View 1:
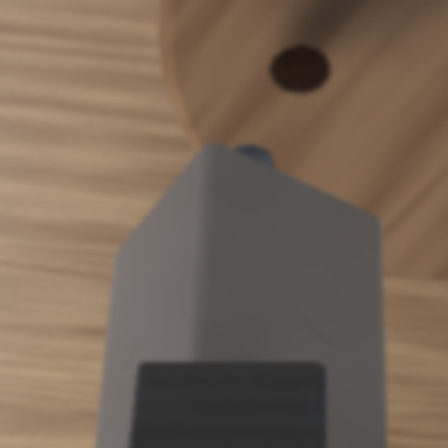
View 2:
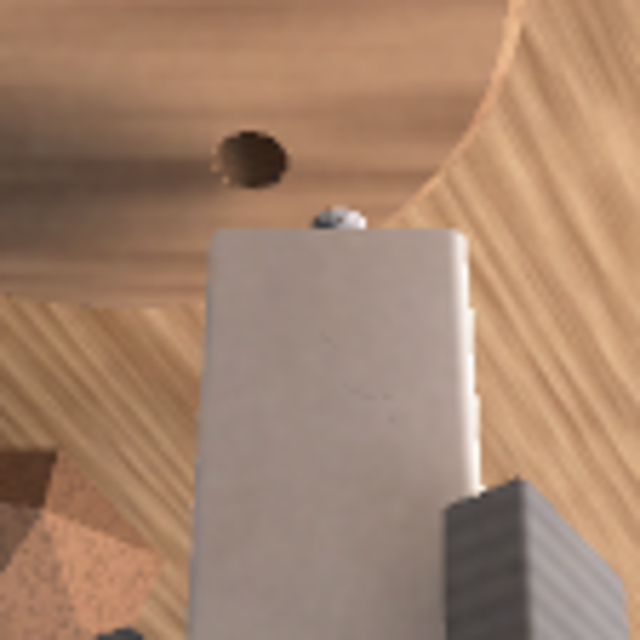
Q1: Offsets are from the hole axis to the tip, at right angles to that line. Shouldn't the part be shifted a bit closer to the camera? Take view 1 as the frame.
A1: Yes
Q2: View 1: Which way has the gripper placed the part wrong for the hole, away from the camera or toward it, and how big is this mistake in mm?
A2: Away from the camera, 7.2 mm.
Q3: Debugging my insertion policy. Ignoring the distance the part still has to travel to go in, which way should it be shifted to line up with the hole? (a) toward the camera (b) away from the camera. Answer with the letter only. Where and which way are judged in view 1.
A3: a
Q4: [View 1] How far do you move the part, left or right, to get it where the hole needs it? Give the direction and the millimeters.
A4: 6.1 mm right
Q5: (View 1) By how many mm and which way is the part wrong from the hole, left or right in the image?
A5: 6.1 mm left
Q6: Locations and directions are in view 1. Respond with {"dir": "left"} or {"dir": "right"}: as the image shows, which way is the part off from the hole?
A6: {"dir": "left"}
